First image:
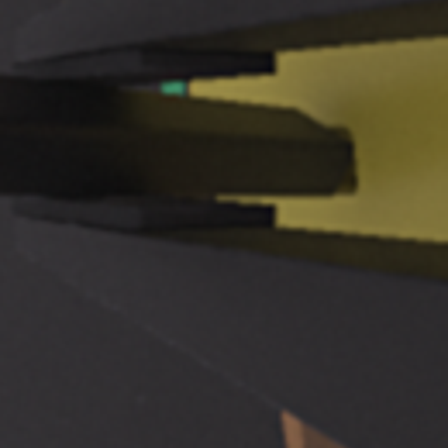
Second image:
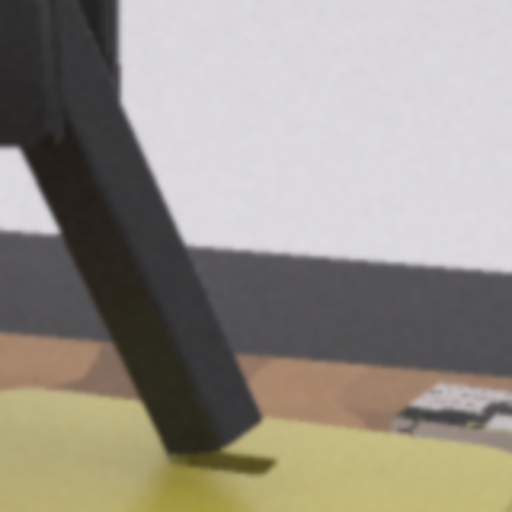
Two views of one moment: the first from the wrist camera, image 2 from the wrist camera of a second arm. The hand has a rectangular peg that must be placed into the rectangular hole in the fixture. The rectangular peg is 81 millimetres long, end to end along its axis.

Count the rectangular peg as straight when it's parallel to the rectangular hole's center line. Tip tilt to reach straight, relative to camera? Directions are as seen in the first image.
27° toward the camera.
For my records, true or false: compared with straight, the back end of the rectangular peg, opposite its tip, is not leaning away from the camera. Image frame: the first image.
True
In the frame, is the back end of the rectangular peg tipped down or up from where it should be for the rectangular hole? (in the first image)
up
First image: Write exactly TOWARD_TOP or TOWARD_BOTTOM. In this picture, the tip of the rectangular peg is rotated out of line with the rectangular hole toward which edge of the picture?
TOWARD_BOTTOM
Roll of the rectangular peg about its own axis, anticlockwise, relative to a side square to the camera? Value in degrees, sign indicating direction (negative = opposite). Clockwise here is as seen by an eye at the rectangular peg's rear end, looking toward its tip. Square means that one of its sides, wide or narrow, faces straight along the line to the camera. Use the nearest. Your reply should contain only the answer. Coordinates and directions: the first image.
-26
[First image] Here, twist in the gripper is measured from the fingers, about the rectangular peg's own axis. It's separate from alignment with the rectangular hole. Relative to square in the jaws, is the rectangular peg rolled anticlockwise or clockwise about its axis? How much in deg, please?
clockwise, 29°
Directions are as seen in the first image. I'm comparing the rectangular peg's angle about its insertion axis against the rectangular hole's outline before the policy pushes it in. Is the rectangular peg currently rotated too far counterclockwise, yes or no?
No.
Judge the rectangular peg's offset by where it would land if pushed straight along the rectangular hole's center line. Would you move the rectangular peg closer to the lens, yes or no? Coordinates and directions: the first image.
No
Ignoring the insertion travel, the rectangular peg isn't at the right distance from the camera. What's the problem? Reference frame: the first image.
It's too close to the camera.
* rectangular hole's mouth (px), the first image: (327, 161)
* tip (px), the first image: (311, 152)
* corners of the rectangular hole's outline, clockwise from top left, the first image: (298, 128), (351, 128), (358, 195), (304, 192)
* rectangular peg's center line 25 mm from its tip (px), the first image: (210, 146)
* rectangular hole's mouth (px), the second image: (223, 460)
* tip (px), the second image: (215, 438)
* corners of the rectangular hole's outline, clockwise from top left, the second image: (164, 462), (187, 446), (280, 459), (261, 476)
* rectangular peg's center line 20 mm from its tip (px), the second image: (144, 286)
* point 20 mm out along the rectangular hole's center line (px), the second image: (233, 296)
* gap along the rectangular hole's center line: 0.003 m
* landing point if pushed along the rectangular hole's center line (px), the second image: (214, 462)
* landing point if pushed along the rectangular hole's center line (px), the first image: (329, 149)
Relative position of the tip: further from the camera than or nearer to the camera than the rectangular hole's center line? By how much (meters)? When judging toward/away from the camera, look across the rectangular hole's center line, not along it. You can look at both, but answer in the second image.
nearer, 0.001 m
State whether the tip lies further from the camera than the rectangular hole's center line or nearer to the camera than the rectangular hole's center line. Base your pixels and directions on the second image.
nearer
